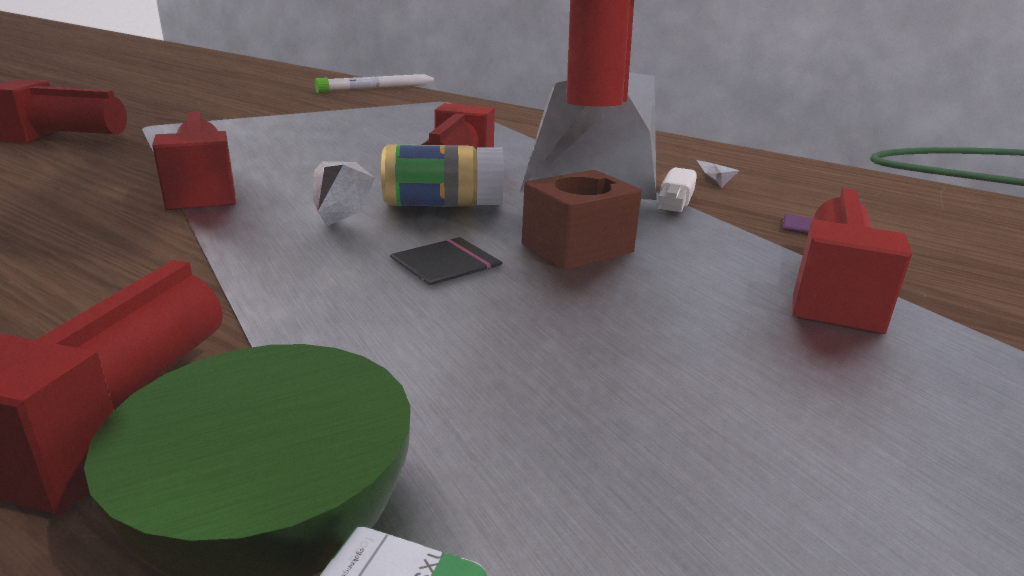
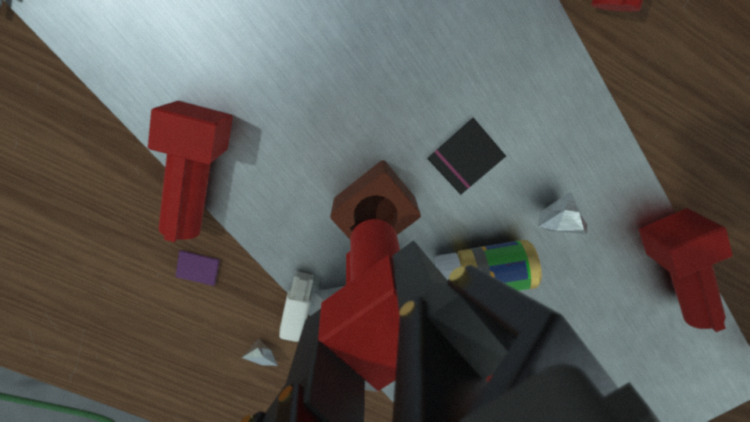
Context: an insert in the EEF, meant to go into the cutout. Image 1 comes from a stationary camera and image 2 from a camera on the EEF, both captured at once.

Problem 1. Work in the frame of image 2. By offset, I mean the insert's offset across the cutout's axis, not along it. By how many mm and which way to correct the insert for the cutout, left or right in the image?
1.5 mm right
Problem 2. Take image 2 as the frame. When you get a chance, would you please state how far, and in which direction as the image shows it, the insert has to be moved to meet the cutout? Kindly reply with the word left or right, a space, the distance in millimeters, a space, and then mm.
right 1.5 mm
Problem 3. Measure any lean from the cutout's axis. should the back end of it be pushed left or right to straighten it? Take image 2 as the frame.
left
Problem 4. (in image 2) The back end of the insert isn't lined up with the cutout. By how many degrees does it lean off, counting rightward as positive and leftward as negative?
+2°
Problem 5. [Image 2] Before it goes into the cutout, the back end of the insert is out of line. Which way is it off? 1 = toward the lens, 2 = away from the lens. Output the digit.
2
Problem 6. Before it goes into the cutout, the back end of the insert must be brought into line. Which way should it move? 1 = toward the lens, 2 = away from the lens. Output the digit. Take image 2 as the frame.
1
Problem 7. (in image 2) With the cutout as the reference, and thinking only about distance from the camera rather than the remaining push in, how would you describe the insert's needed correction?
Further from the camera
